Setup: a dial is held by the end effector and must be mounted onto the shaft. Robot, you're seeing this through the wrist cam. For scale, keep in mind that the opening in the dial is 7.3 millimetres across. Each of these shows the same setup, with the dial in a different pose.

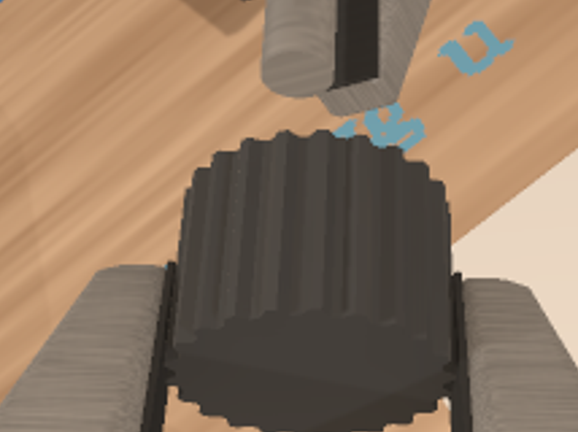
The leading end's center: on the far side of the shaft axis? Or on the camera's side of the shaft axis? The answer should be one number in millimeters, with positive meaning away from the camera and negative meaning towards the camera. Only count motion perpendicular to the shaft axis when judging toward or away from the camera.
0

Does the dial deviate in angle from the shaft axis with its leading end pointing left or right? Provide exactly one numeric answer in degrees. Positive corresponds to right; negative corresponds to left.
0

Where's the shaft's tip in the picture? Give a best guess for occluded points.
(297, 75)

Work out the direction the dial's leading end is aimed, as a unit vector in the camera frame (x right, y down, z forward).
[0.02, -0.78, 0.62]

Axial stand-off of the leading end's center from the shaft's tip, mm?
15 mm

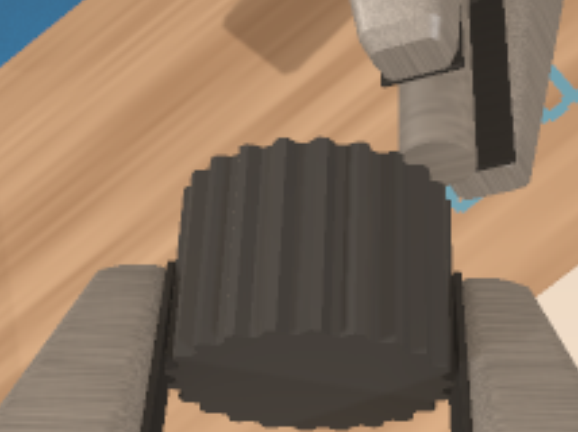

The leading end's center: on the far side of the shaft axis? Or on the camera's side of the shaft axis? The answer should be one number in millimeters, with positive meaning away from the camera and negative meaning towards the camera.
-1

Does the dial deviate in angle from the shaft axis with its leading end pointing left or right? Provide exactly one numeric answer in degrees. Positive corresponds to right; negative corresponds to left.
0

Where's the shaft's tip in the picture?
(437, 164)

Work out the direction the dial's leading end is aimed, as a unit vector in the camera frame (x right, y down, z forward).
[0.02, -0.84, 0.54]

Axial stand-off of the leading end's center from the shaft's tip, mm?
5 mm

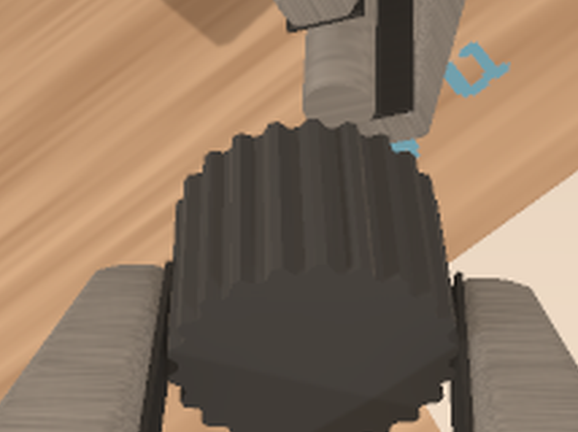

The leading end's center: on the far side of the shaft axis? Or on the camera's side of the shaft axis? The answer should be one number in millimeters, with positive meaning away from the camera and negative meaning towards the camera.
-1

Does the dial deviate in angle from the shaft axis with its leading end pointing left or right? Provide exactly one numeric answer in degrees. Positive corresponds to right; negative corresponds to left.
-4

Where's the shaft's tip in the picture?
(338, 107)

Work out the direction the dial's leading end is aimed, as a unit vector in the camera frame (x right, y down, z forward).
[-0.07, -0.64, 0.77]

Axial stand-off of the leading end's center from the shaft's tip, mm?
13 mm

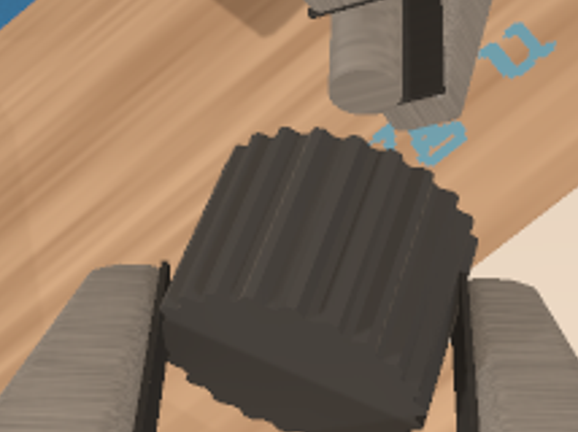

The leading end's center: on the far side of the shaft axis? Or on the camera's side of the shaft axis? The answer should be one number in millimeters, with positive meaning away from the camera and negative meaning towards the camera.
0

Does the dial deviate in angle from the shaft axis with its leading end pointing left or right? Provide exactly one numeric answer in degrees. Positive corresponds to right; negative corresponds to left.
17

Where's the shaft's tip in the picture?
(365, 93)

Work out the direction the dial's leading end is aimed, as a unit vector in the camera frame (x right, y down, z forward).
[0.30, -0.75, 0.59]

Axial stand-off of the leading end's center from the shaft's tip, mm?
13 mm

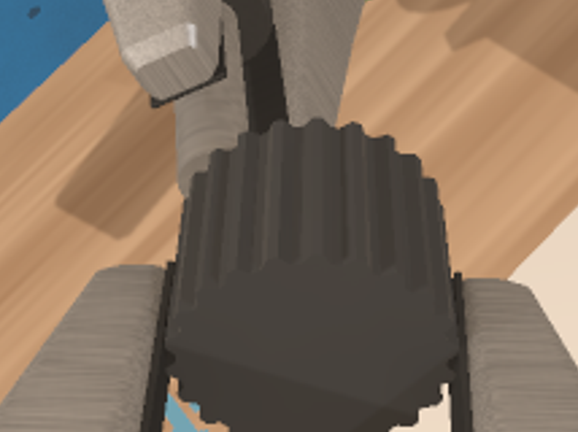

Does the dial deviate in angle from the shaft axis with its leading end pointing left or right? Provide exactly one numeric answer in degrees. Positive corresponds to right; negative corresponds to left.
6

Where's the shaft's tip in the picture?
(215, 180)

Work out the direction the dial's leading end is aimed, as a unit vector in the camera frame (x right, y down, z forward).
[-0.02, -0.60, 0.80]

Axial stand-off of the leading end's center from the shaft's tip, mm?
6 mm

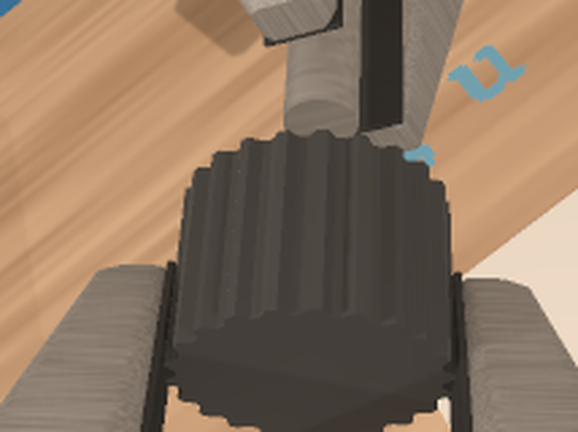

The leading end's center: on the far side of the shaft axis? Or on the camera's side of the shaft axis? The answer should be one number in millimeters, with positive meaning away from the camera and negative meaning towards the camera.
0

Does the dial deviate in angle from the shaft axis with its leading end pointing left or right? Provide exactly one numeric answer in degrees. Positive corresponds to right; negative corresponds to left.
0

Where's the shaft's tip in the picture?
(320, 123)

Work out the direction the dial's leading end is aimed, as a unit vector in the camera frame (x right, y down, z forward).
[0.02, -0.78, 0.62]

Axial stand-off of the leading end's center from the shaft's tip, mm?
9 mm

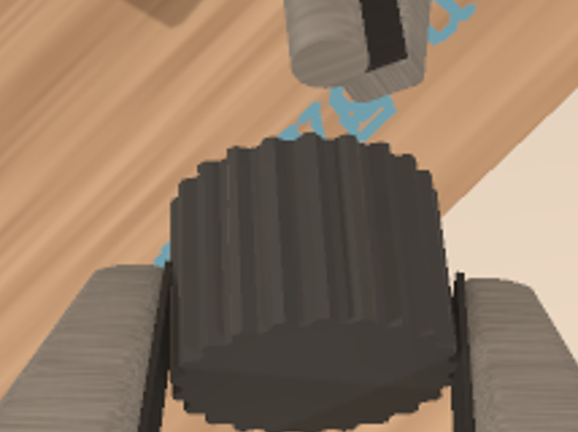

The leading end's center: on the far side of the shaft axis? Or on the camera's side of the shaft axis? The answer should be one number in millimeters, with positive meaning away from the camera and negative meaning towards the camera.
5

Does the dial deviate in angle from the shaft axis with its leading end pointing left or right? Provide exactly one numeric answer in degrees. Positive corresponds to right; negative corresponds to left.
2

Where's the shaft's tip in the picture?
(330, 64)

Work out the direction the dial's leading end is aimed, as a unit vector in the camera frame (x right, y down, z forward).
[-0.08, -0.81, 0.58]

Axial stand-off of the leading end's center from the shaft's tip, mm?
11 mm

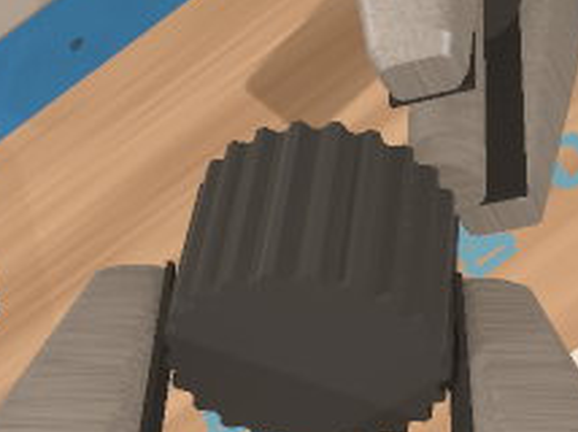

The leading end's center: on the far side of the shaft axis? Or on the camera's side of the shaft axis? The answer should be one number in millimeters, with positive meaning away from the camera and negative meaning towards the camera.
3

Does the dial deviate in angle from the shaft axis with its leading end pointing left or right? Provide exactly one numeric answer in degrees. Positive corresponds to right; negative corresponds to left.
2

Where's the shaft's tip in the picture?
(445, 190)

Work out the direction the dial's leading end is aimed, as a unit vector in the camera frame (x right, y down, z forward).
[0.10, -0.67, 0.73]

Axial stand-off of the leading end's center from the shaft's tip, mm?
1 mm
